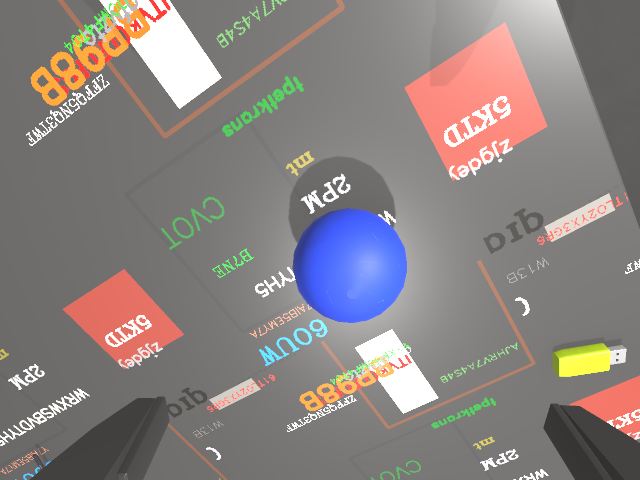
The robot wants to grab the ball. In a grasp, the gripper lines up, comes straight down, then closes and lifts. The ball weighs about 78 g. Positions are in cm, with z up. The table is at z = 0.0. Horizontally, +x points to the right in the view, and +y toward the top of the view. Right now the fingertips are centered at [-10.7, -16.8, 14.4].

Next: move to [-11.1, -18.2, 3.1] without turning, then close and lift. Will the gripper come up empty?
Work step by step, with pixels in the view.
Open fingertips: [238, 272] and [431, 275]
Their height above the table: 3.1 cm
Way in: clear.
The fingers overlap it by 3.2 cm from their tips.
Width at the pads: 6.3 cm
Once gripped, the pads press on it about 10° from head-on.
Weight: about 78 g
Center of mass: [349, 264], 0.6 cm horizontally from the middle of where it's gripped
The pads can hold that.
Answer: No.
